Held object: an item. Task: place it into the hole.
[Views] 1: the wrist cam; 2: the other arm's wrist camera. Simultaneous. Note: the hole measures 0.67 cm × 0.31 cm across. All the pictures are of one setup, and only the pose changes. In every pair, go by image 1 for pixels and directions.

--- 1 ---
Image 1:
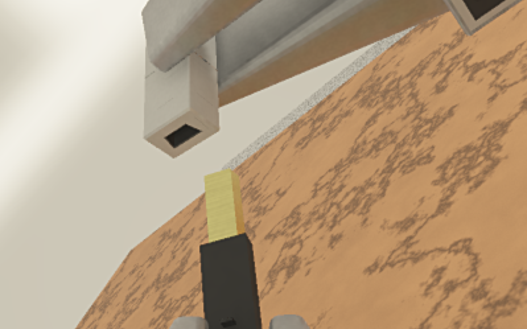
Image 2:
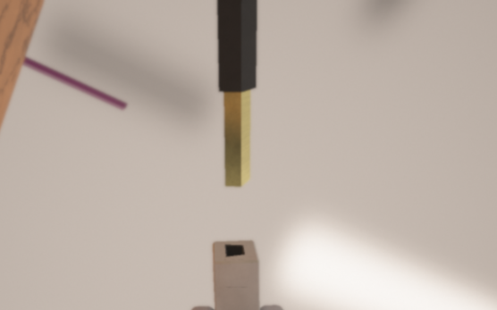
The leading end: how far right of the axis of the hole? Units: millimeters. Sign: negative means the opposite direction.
6.5
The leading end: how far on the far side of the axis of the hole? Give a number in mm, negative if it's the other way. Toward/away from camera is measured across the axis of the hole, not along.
-6.5
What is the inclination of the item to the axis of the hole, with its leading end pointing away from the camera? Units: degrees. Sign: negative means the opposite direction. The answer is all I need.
3
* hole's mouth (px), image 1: [181, 135]
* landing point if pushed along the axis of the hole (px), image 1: [216, 110]
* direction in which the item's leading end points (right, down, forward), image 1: [-0.07, -0.83, 0.55]

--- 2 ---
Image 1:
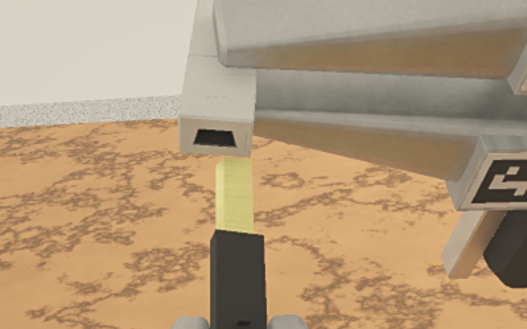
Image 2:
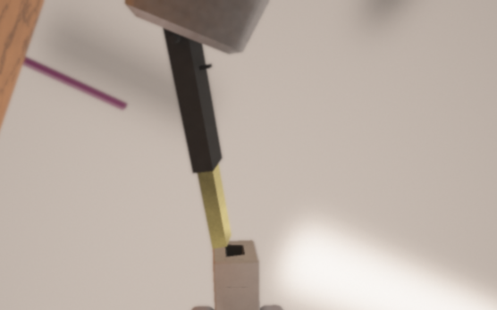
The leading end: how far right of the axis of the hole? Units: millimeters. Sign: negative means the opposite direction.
3.7
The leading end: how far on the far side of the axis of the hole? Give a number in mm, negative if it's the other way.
2.1
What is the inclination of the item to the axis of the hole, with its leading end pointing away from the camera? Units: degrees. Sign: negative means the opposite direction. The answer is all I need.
-8
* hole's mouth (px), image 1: [215, 138]
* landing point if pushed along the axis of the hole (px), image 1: [236, 149]
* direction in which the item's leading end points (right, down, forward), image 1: [-0.01, -0.88, 0.47]

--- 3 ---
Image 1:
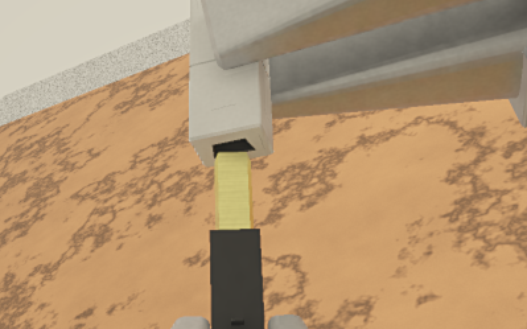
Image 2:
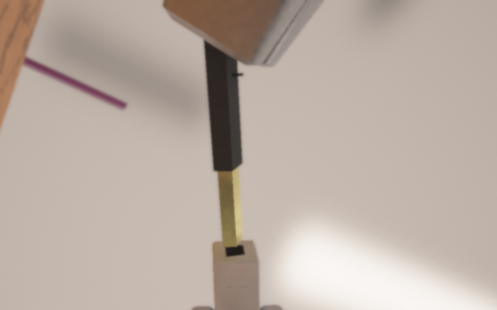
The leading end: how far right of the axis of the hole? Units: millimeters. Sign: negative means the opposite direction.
0.1
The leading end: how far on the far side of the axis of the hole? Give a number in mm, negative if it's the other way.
0.2
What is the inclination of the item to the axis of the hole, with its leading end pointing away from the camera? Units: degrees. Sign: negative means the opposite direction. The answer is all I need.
-2
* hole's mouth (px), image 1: [231, 147]
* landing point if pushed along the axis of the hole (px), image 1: [232, 148]
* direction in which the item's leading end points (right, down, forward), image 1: [-0.02, -0.91, 0.42]
